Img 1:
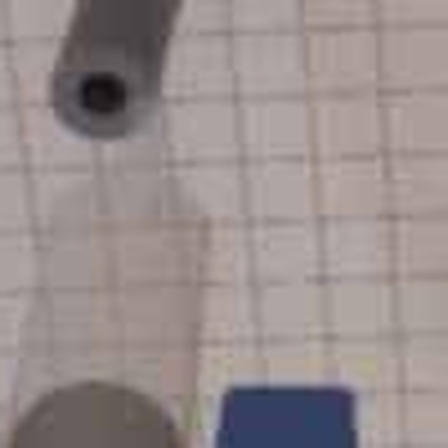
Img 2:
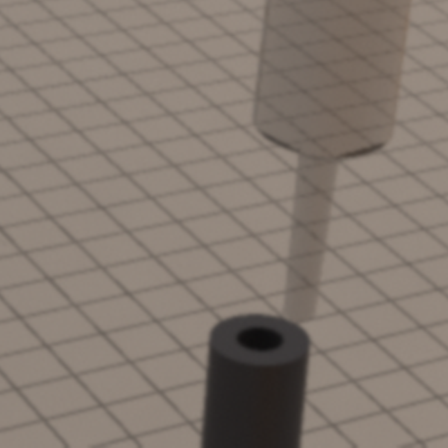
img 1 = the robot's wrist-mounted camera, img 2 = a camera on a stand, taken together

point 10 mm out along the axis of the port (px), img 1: x=86, y=148
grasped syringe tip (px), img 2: x=299, y=313

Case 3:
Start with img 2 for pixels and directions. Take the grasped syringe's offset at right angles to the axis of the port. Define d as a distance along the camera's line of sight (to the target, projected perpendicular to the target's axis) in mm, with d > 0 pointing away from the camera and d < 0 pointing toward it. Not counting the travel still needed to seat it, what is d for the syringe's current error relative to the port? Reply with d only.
-3.6

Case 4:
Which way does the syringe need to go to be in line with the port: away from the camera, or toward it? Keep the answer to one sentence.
It needs to go away from the camera.

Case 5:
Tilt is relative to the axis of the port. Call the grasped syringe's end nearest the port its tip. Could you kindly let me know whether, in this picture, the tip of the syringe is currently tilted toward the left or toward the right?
The tip is tilted toward the left.
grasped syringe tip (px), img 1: x=147, y=110

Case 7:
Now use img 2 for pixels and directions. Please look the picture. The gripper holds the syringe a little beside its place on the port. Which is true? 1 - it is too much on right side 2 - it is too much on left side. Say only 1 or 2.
1

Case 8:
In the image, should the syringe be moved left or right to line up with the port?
Left

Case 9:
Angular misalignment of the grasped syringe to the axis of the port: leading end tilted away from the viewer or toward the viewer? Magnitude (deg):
away, 2.6 deg

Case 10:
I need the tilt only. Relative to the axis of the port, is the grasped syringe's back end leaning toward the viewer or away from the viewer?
toward
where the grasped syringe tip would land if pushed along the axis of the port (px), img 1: x=154, y=82
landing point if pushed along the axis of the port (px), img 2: x=294, y=360
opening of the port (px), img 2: x=260, y=339
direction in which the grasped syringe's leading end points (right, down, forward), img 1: [-0.05, -0.41, 0.91]
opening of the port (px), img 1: x=102, y=94
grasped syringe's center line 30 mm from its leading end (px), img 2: x=333, y=42
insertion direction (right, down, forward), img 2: [-0.11, 0.93, 0.34]

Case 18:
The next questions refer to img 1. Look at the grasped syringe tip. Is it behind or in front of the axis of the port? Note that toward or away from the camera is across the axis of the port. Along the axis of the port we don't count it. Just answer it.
in front

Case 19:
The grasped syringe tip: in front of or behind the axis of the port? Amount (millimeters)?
in front, 2.7 mm

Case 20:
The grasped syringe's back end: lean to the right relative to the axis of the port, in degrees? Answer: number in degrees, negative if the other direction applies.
2.9

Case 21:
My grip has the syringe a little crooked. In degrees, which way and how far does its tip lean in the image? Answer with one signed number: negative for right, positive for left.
2.9°
